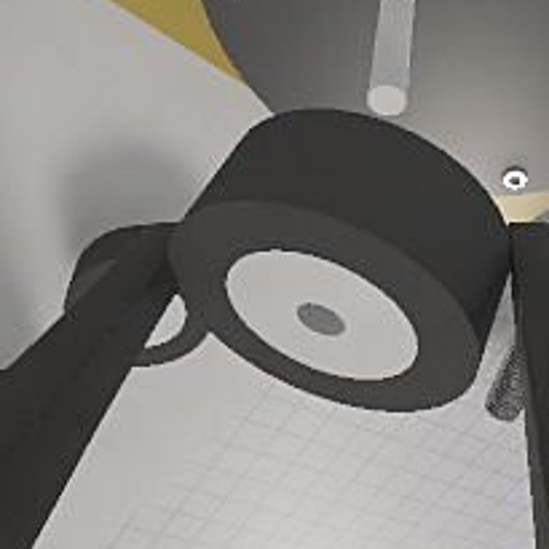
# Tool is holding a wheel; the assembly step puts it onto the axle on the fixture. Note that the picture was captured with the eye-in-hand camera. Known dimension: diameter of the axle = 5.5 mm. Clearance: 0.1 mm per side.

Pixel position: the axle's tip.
[386, 100]
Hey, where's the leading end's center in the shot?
[370, 222]
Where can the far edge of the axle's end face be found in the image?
[385, 115]
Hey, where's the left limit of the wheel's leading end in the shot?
[233, 176]
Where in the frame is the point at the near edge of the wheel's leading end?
[379, 113]
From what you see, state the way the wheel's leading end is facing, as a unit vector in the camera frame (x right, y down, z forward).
[0.28, -0.69, 0.67]
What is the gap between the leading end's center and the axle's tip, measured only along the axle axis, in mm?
23 mm
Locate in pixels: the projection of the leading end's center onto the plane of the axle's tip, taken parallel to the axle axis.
[383, 104]
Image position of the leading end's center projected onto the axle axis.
[374, 218]
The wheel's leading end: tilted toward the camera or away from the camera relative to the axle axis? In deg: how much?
Toward, 3 degrees
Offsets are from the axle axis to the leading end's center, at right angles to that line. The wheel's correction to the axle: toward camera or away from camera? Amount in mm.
Toward camera, 1 mm.
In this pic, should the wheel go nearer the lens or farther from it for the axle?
Nearer
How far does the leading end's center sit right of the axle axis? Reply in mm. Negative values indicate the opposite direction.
0
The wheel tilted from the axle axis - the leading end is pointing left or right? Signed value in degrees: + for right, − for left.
16
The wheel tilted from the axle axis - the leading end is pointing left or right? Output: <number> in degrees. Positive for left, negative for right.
-16
